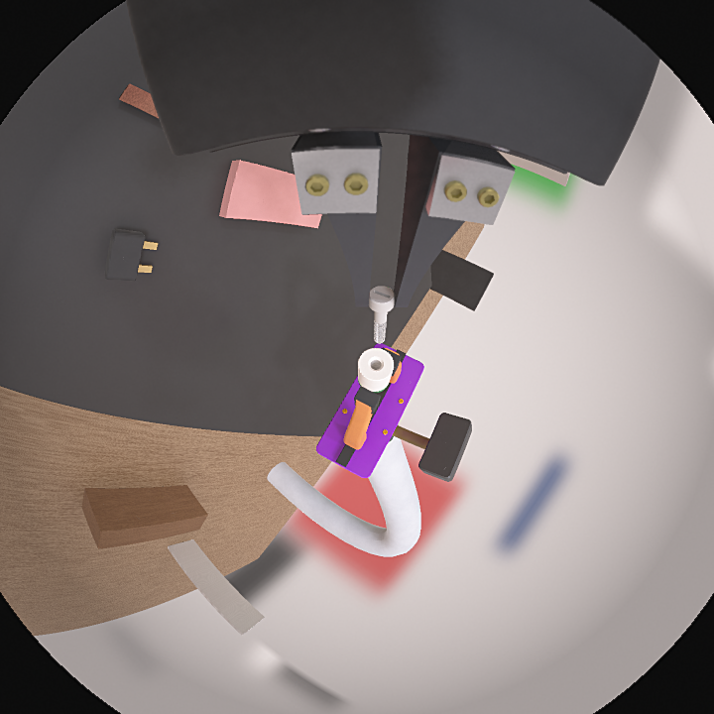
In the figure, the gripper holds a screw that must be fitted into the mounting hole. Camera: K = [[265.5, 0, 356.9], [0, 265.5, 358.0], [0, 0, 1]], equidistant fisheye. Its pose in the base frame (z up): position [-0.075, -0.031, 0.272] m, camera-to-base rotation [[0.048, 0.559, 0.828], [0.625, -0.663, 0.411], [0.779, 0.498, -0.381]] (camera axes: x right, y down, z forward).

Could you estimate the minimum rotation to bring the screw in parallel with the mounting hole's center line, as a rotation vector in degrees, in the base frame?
[0, 5, 3]

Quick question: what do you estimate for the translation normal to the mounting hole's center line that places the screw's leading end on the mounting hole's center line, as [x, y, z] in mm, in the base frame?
[0.6, -3.2, 2.0]

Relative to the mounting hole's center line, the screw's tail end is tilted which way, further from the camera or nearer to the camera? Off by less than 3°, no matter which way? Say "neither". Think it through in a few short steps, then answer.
If it were straight, the screw would be seen about 30° from end-on
It's seen about 35° from end-on
Its tail end leans 35 - 30 = 5° further from the camera, so its tip points nearer to the camera
Final answer: Further

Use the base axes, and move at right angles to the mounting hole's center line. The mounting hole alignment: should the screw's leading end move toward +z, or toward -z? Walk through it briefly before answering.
Move to the right ≈ 0.3 mm, along [0.07, 0.49, 0.87]
Move further from the camera ≈ -3.8 mm, along [-0.14, 0.87, -0.47]
z: 0.3 × 0.87 + -3.8 × -0.47 = 2.0 mm
Final answer: +z

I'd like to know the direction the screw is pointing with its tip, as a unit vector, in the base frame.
[1.00, 0.04, -0.05]

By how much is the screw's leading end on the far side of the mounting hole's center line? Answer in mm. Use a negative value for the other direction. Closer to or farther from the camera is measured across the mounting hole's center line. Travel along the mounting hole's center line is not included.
3.8
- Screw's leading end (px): (379, 339)
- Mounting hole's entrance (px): (375, 363)
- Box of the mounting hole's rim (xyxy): [370, 358, 381, 368]
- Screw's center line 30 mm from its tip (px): (381, 299)
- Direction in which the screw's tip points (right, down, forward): [0.04, 0.51, 0.86]
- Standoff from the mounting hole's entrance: 23.2 mm
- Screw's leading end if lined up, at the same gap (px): (378, 345)
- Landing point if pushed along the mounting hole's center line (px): (376, 357)
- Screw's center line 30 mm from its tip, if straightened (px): (384, 304)
